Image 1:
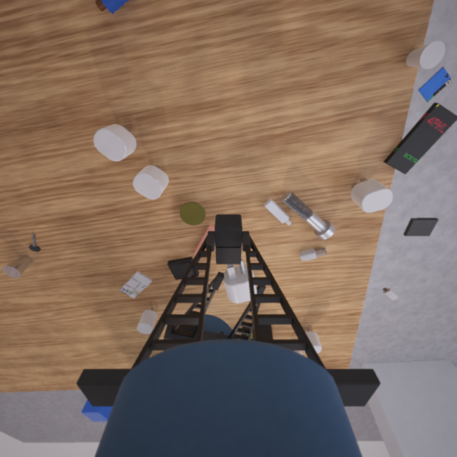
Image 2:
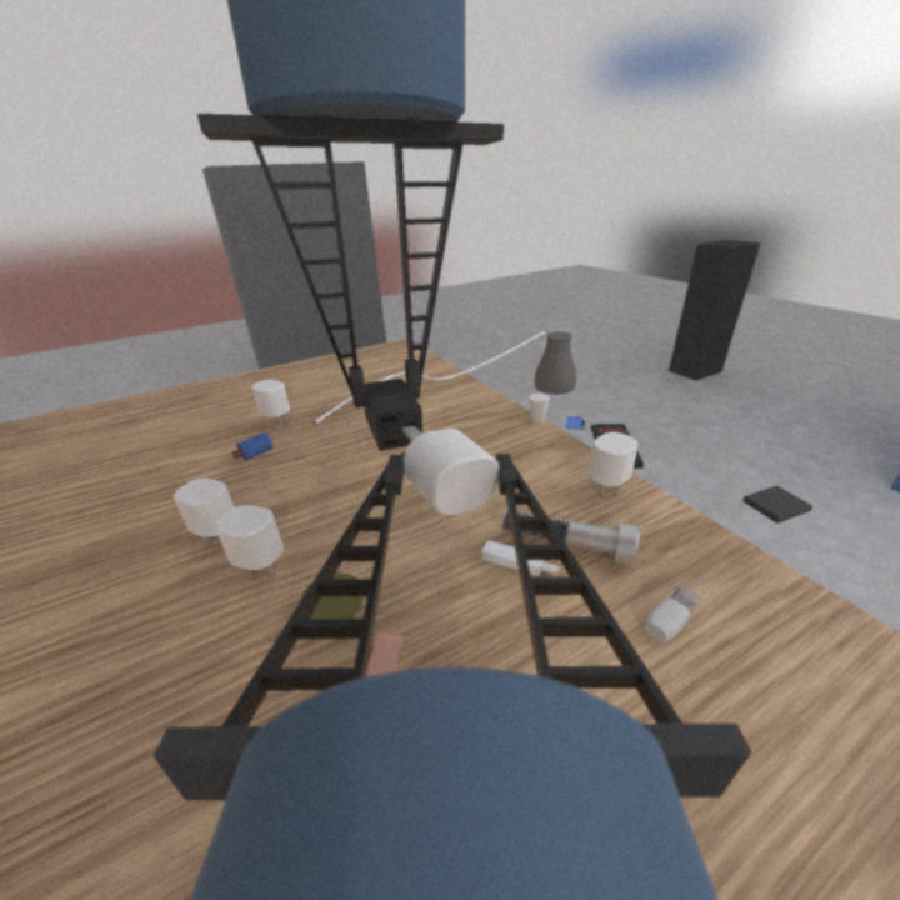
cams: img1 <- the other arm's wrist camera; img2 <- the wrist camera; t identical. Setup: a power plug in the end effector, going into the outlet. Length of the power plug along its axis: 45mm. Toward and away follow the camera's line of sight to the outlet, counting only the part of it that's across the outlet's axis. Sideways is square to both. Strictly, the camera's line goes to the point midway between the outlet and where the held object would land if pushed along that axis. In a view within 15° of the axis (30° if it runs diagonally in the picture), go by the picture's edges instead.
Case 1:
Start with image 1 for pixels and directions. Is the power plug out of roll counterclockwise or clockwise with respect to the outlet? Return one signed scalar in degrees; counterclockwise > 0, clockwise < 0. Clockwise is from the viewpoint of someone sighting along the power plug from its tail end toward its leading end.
-7

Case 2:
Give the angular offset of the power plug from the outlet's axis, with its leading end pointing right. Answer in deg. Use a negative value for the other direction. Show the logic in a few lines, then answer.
Leading end at (234, 261)
30 mm back along its center line: (239, 282)
If it were straight, that would be at (234, 283)
The difference has a component of 5.7 px right
At about 0.96 px/mm, that's 5.7 / 0.96 = 5.9 mm
Its tail end leans asin(5.9 / 30) = 11° that way, so its leading end points left
Final answer: -11

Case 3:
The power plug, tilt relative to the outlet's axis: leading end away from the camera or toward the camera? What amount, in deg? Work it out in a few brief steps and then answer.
Leading end at (234, 261)
30 mm back along its center line: (239, 282)
If it were straight, that would be at (234, 283)
The difference has a component of 0.1 px away from the camera
At about 0.72 px/mm, that's 0.1 / 0.72 = 0.1 mm
Its tail end leans asin(0.1 / 30) = 0° that way
Final answer: 0°

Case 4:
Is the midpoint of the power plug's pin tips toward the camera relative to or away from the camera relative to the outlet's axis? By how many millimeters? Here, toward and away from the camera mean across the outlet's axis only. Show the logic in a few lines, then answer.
Image 1: leading end at (234, 261), outlet at (228, 257)
Image 2: leading end at (416, 438), outlet at (400, 429)
Let g be the gap along the axis, d the offset away from image 1's camera, and s the offset to the right in image 1
s ≈ 5.8 mm
In image 1 it looks 4.2 mm out along the axis: 0.76 g - 0.65 d + 0.01 s = 4.2
In image 2 it looks 7.4 mm out along the axis: 0.51 g + 0.81 d + 0.29 s = 7.4
Solving: g = 7.5 mm, d = 2.4 mm
Final answer: away, 2.4 mm
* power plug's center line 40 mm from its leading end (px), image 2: (461, 480)
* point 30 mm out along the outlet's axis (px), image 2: (417, 461)
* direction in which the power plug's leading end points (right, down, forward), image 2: [-0.51, -0.44, 0.74]
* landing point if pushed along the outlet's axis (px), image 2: (412, 431)
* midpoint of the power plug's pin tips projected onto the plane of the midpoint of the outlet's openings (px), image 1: (234, 255)

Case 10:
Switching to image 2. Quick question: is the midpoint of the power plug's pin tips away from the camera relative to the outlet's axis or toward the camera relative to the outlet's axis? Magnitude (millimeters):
away, 4.3 mm

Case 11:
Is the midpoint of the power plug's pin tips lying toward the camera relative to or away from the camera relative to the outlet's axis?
away
